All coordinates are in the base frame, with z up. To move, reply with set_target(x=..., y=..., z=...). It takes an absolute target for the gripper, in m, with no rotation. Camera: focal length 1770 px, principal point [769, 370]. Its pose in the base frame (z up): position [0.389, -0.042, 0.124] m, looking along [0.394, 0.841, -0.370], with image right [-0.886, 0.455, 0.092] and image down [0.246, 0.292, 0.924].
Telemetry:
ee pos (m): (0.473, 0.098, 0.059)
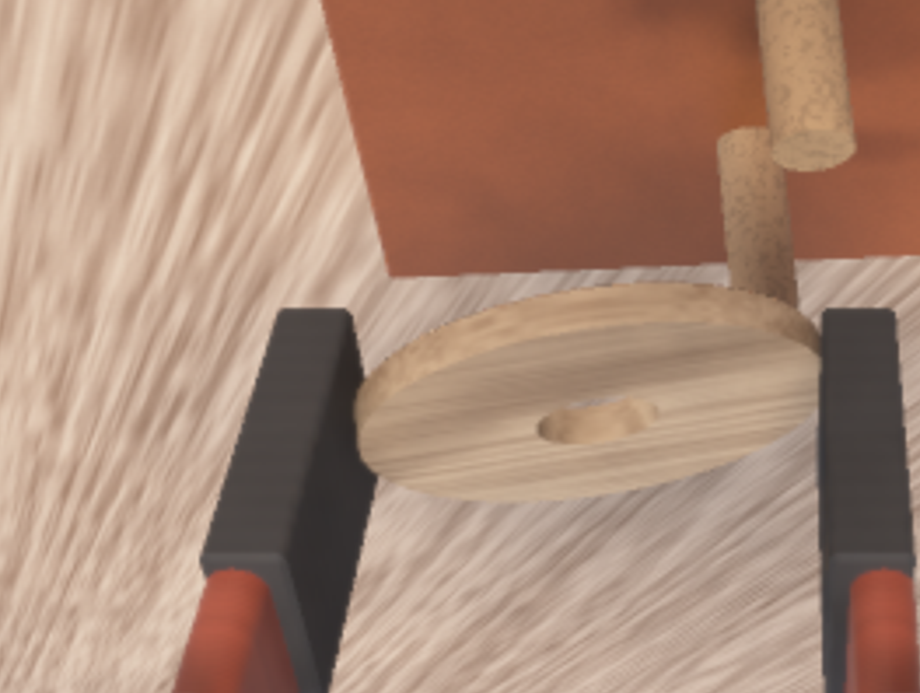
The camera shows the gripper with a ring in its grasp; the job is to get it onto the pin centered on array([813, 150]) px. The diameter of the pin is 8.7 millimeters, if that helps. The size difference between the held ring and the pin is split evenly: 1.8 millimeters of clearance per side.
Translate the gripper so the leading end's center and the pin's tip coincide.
set_target(x=0.450, y=0.105, z=0.037)
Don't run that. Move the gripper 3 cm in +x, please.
set_target(x=0.503, y=0.098, z=0.059)
